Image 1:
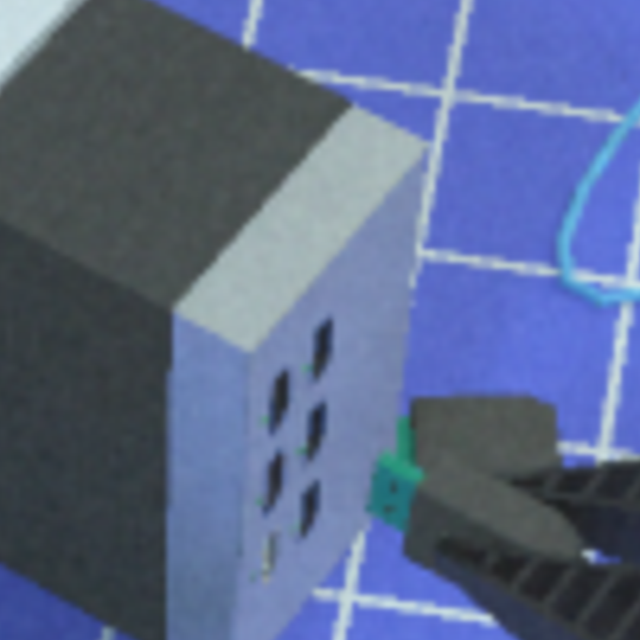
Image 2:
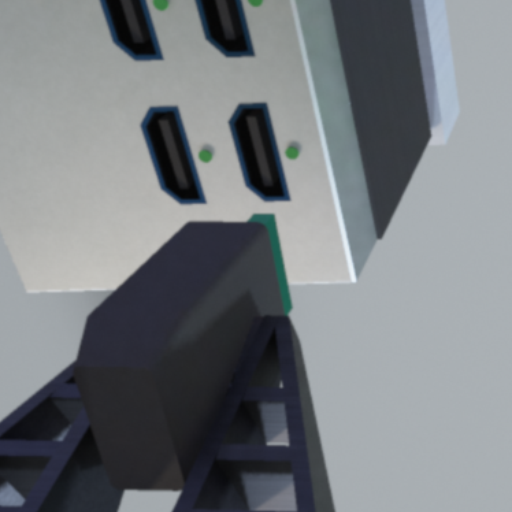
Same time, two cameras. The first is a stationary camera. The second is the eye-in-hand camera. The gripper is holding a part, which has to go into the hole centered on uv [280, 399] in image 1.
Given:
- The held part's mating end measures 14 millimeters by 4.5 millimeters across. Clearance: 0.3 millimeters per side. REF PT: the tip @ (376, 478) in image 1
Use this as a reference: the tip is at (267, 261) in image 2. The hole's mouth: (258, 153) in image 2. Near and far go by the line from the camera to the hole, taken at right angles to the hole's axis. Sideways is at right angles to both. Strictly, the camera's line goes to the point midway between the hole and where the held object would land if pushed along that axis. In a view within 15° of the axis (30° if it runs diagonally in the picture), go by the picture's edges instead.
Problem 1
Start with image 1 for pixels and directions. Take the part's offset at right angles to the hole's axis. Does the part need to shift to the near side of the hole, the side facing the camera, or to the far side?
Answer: far
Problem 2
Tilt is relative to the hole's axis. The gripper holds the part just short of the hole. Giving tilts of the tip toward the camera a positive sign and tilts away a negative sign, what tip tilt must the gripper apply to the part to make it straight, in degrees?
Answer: -3°
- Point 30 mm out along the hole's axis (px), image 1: (425, 477)
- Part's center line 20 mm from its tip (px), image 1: (477, 533)
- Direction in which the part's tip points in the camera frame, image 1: [-0.83, -0.51, 0.25]
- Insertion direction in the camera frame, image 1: [-0.82, -0.50, 0.29]
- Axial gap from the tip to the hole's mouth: 25 mm
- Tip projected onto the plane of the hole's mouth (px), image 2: (320, 184)
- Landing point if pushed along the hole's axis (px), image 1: (254, 412)
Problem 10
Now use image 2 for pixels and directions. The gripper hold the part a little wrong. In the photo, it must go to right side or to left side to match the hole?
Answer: Left side
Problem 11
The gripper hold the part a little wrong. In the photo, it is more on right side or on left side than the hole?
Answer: Right side
